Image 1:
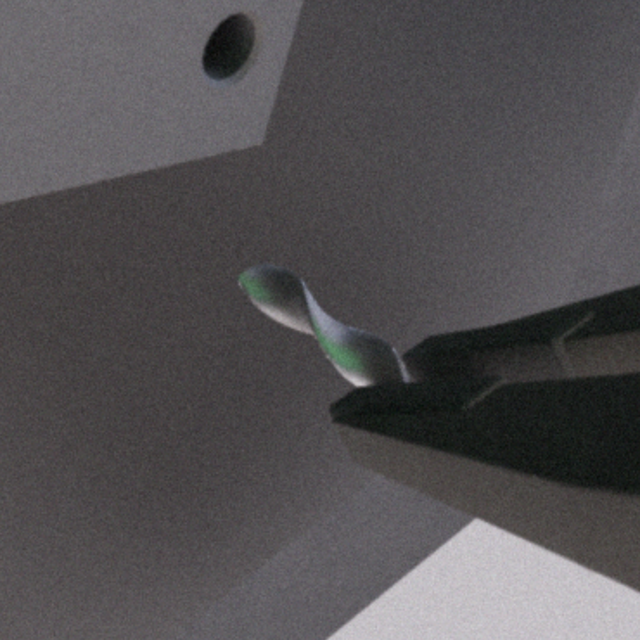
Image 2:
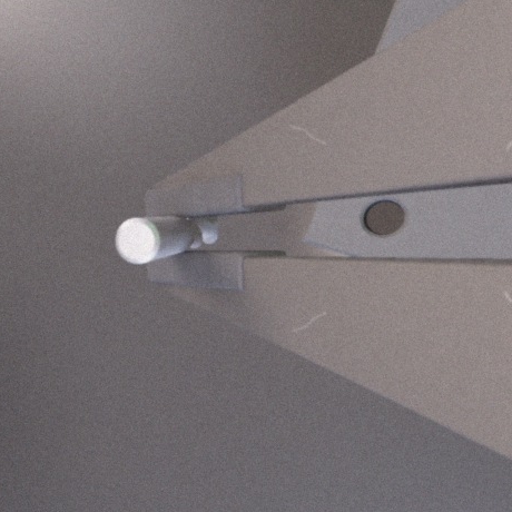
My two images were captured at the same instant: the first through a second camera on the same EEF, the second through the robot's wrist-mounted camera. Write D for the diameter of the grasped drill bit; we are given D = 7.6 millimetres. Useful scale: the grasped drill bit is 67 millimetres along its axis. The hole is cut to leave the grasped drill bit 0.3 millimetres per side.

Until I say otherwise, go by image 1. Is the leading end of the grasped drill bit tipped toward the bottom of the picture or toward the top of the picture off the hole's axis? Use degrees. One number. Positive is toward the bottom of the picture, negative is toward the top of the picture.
4
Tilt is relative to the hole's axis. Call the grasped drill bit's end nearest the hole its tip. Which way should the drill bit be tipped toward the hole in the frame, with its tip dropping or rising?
rising
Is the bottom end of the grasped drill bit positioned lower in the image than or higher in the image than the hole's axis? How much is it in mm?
lower, 20.7 mm
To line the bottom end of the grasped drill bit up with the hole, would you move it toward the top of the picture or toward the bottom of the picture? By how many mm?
up, 20.7 mm
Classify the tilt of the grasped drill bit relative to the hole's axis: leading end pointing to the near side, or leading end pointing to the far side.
far side
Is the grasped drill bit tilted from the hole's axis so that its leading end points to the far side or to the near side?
far side
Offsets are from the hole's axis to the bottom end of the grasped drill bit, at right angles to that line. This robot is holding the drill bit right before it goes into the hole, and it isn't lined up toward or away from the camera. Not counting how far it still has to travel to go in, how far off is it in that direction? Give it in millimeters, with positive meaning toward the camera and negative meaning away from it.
-33.3 mm
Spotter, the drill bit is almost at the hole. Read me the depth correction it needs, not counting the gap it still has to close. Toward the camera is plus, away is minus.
+33.3 mm
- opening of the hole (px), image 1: (232, 50)
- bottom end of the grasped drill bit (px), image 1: (255, 274)
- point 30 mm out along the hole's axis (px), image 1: (406, 179)
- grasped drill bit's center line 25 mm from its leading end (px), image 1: (368, 361)
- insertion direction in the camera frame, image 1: [-0.58, -0.67, 0.45]
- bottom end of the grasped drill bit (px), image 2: (210, 229)
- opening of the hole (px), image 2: (383, 217)
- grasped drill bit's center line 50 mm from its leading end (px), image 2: (162, 236)
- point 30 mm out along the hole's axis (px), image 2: (379, 215)
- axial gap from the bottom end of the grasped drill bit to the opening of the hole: 2.3 mm
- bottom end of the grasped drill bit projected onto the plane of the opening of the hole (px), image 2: (212, 229)
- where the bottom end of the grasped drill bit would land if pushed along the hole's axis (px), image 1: (246, 266)
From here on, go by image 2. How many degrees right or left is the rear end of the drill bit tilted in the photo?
5° right.
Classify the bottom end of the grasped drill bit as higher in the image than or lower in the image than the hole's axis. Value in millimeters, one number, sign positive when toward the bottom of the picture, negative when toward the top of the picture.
2.9
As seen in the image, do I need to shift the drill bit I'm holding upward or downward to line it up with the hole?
upward
